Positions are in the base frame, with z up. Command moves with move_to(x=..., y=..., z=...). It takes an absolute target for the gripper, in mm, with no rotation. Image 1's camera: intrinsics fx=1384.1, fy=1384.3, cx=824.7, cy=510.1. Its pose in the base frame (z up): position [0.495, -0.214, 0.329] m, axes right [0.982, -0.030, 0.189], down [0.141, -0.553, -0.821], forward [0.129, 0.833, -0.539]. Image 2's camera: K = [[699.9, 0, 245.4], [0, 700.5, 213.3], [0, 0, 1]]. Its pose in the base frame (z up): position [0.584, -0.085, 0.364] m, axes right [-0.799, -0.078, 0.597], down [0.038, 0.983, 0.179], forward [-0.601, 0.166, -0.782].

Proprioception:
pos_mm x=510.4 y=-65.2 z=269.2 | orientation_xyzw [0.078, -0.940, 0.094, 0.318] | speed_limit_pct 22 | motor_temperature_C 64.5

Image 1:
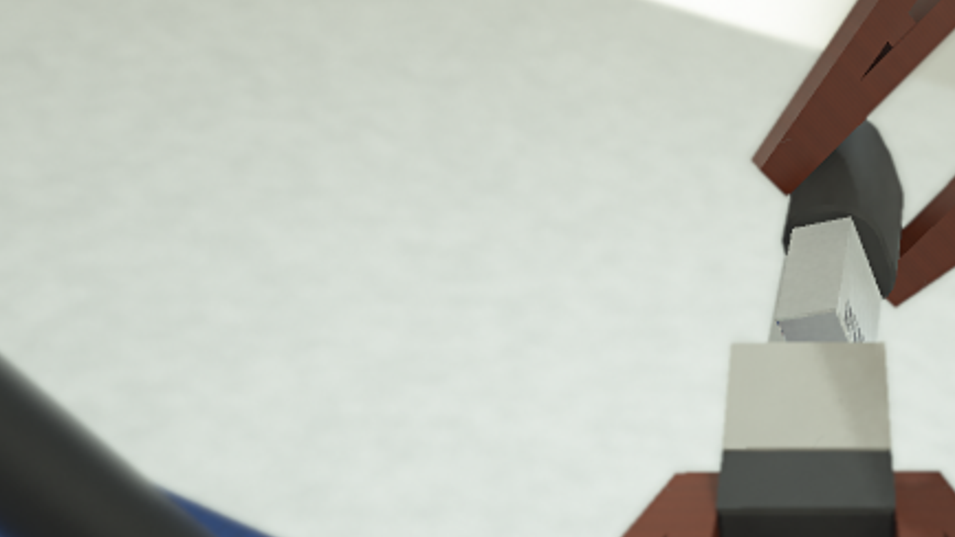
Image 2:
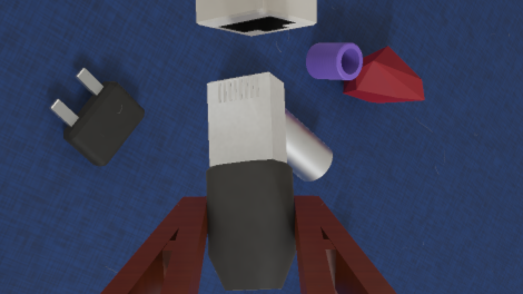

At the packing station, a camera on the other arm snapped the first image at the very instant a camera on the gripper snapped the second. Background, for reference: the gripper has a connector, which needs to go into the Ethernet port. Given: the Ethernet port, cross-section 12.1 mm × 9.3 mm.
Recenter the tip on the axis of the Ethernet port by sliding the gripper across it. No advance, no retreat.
move_to(x=508.7, y=-65.3, z=270.2)
